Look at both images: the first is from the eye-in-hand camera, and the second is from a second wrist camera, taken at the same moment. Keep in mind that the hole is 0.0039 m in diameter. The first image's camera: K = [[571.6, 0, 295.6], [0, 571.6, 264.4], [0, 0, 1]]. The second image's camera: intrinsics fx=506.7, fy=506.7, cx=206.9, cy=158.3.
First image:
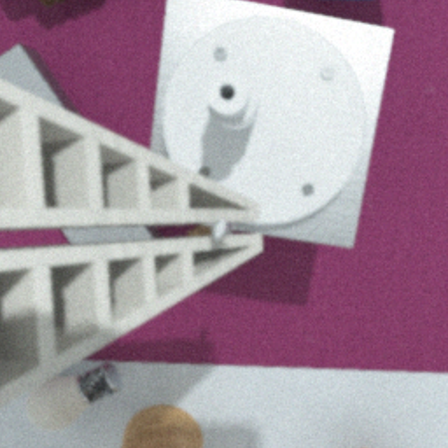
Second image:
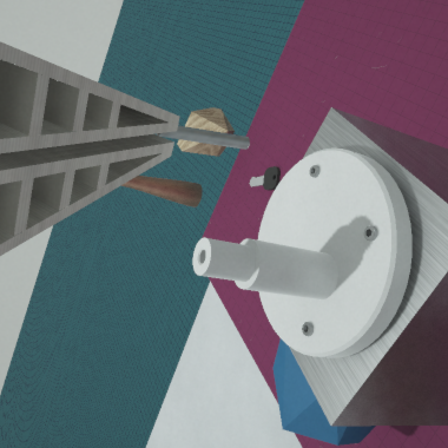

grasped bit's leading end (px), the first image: x=226, y=228
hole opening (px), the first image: x=227, y=92
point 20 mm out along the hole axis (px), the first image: x=220, y=82
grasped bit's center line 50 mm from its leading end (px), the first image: x=220, y=229
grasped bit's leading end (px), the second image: x=247, y=143
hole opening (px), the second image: x=201, y=256
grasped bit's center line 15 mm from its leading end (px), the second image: x=192, y=134
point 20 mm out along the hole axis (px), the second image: x=133, y=245
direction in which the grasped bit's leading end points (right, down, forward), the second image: [0.92, 0.13, 0.36]
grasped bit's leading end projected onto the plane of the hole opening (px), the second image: x=248, y=143
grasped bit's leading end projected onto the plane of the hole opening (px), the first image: x=227, y=228

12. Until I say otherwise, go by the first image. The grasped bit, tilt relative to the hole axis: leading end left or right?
left

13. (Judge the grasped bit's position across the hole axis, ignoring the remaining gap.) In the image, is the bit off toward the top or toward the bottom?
Bottom

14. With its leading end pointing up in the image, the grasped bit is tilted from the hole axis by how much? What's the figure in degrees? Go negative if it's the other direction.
-7

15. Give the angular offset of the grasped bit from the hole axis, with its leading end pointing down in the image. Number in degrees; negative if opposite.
7

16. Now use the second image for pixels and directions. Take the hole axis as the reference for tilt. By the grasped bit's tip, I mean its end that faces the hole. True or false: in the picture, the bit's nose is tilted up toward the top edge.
True

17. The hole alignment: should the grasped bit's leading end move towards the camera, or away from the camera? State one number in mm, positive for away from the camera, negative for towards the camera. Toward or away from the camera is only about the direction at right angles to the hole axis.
11.8

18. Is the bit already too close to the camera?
Yes
